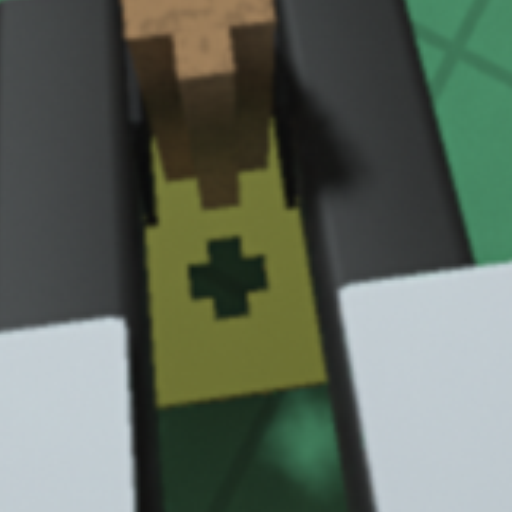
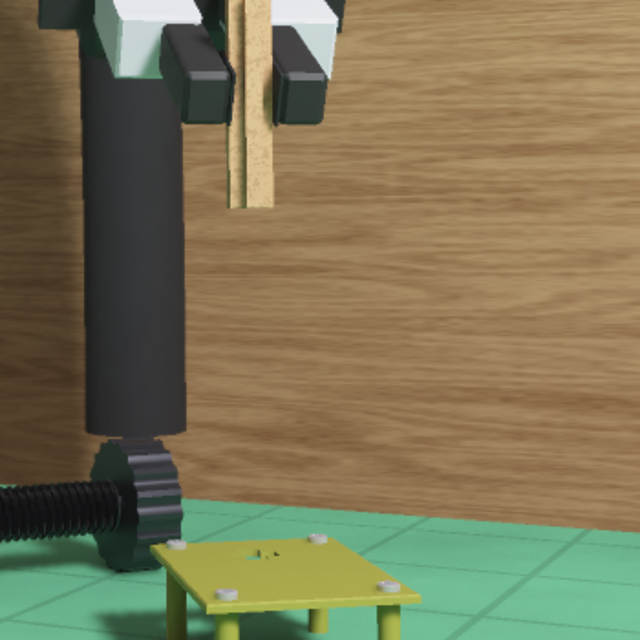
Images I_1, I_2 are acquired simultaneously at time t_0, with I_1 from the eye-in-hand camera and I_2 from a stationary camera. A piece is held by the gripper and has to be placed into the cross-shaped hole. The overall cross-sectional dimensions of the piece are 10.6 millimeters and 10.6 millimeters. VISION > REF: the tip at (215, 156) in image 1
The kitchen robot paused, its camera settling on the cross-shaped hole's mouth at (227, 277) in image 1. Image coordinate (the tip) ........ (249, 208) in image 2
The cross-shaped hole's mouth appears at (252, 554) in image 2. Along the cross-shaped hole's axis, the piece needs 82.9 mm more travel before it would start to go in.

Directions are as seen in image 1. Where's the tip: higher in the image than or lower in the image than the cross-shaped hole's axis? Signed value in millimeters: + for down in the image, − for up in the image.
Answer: -1
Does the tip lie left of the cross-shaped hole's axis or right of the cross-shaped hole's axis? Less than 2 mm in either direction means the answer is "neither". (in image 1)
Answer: neither
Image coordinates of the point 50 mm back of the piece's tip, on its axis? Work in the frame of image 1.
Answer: (198, 7)
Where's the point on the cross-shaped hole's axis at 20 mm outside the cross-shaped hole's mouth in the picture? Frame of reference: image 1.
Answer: (225, 257)
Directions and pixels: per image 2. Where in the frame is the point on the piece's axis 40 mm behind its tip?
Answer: (248, 42)
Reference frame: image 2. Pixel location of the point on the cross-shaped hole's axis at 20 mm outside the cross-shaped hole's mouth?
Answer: (252, 470)
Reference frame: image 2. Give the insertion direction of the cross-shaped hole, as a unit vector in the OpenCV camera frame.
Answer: [0.01, 1.00, -0.04]
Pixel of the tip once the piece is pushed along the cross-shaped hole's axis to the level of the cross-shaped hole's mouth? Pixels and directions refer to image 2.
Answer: (252, 554)
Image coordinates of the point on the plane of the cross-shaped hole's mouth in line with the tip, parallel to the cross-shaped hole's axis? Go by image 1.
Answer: (228, 273)
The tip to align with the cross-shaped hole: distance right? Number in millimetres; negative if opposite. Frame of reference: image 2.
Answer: 0
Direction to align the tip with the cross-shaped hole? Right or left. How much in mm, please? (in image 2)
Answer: 0 mm
